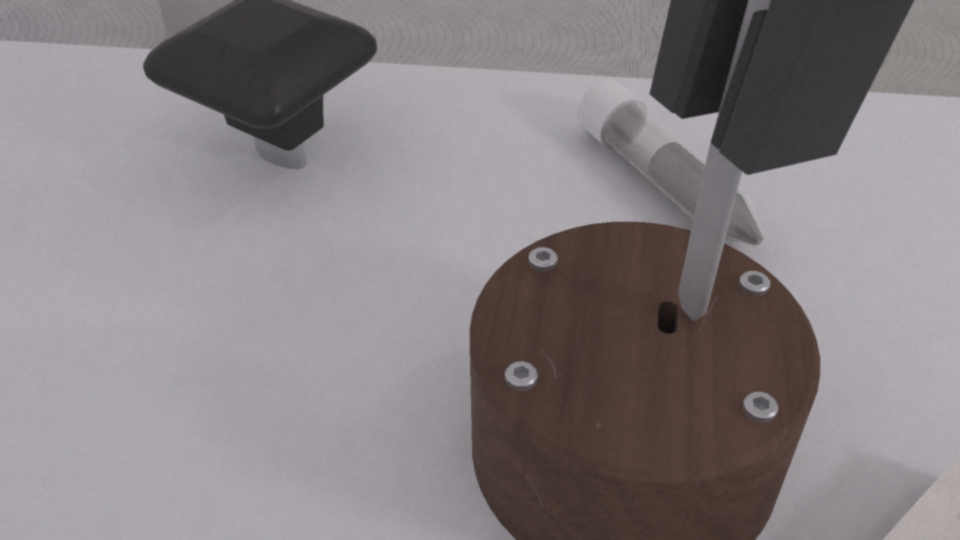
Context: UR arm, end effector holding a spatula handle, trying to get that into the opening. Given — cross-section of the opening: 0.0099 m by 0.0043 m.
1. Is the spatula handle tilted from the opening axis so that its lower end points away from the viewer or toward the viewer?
away

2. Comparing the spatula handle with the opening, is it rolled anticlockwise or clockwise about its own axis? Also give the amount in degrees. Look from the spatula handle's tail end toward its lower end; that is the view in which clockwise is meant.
anticlockwise, 39.0°

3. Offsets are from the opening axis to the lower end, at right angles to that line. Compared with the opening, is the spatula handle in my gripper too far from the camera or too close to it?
It's too far from the camera.

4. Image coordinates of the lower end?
[689, 312]

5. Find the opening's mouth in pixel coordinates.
[668, 317]

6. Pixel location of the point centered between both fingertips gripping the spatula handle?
[740, 123]

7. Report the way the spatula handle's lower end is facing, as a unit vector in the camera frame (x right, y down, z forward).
[0.02, 0.65, 0.76]

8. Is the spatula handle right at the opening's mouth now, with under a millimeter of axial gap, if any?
yes

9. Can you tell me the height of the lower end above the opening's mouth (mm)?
0.4 mm

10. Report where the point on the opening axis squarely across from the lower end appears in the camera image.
[668, 316]

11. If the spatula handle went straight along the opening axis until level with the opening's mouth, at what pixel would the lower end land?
[689, 313]
